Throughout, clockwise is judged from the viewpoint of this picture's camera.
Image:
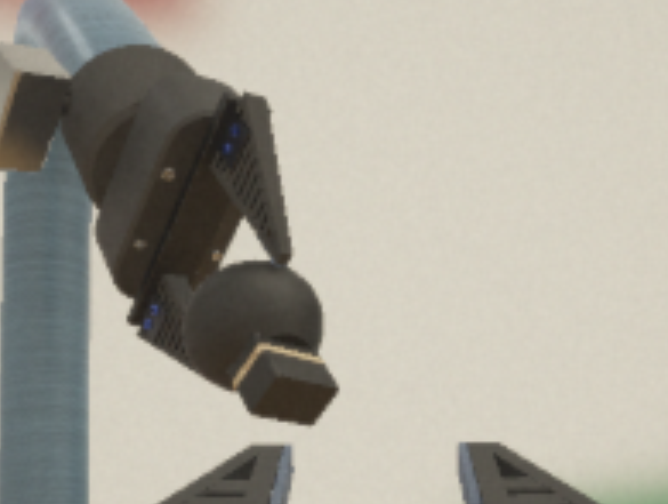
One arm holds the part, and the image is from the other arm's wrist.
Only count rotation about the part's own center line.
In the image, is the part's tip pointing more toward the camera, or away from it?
Toward
